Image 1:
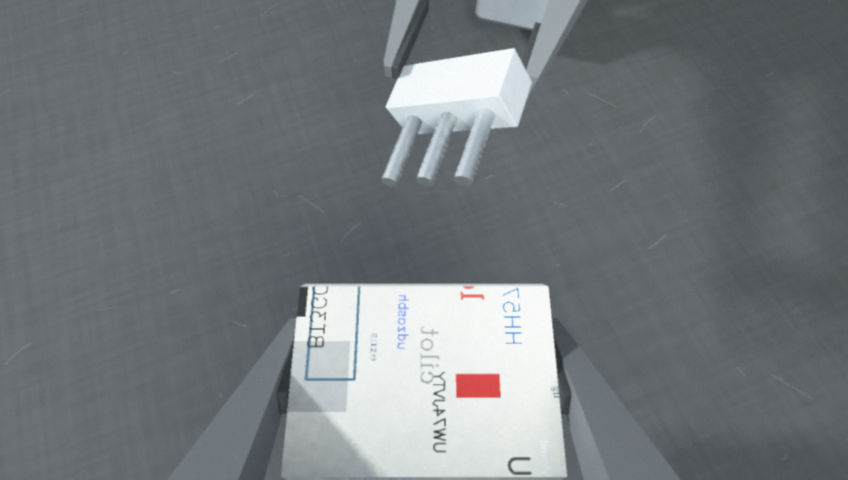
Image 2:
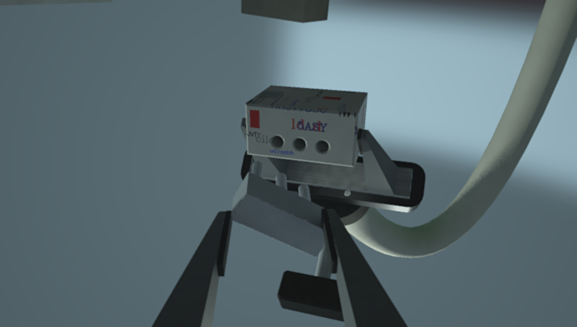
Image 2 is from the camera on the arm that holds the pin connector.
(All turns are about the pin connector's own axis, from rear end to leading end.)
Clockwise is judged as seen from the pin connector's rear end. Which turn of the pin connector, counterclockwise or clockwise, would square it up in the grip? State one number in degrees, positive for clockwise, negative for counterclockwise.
-30

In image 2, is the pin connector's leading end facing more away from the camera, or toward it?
away
